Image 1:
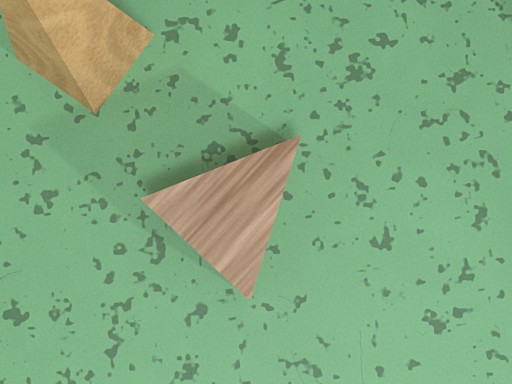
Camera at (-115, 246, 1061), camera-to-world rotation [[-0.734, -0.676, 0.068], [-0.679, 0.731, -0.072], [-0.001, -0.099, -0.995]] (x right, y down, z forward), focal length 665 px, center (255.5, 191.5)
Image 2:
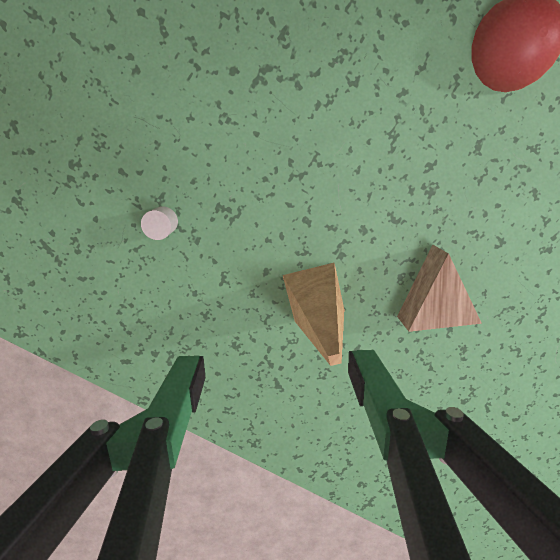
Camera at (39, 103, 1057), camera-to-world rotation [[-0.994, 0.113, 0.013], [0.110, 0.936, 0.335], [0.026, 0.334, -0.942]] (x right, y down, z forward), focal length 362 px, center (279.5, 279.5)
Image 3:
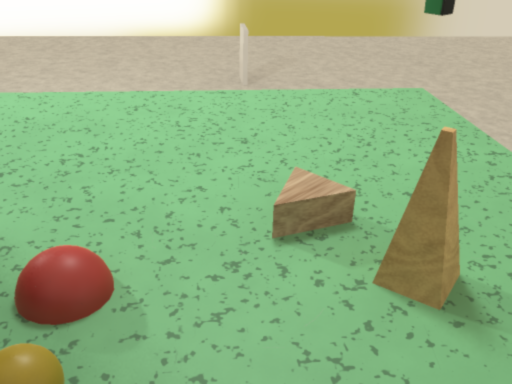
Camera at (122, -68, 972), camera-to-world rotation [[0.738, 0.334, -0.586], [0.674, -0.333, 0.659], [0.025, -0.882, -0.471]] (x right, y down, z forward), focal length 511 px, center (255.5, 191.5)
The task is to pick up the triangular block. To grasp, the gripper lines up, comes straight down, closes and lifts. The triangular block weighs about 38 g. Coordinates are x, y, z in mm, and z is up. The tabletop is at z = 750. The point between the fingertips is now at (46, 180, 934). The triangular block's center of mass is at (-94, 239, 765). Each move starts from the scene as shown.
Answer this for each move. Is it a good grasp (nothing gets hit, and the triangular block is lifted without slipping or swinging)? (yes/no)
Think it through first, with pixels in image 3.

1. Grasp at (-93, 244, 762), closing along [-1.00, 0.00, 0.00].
Open fingertips: (285, 192) and (338, 216)
Their height above the table: 12 mm
Way in: clear.
The fingers overlap it by 18 mm from their tips.
Width at the pads: 50 mm
Once gripped, the pads press on it about 25° from head-on.
Weight: about 38 g
Center of mass: (307, 202), 5 mm horizontally from the middle of where it's gripped
The pads can hold that.
Answer: yes

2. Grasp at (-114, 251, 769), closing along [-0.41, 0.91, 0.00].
Open fingertips: (289, 200) and (305, 173)
Their height above the table: 19 mm
Way in: a finger hits the triangular block at (295, 190).
Answer: no

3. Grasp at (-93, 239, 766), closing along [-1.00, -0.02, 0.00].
Open fingertips: (281, 190) and (336, 213)
Their height above the table: 16 mm
Way in: clear.
The fingers overlap it by 14 mm from their tips.
Width at the pads: 46 mm
Once gripped, the pads press on it about 25° from head-on.
Weight: about 38 g
Center of mass: (307, 202), 0 mm horizontally from the middle of where it's gripped
The pads can hold that.
Answer: yes
